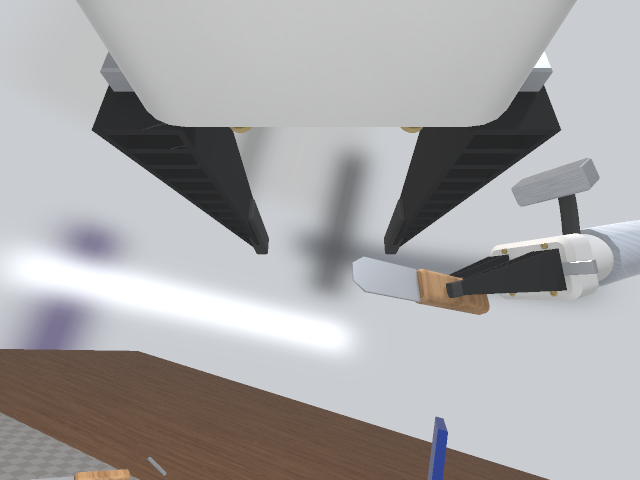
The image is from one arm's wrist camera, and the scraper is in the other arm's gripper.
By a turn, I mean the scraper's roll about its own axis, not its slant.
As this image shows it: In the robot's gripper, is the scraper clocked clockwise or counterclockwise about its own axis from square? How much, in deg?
18° counterclockwise

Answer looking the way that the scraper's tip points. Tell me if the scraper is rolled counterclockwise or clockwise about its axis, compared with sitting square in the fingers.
clockwise

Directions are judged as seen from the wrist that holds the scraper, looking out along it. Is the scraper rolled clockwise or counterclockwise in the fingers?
clockwise

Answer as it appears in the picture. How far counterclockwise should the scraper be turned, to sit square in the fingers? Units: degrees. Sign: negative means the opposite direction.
-18
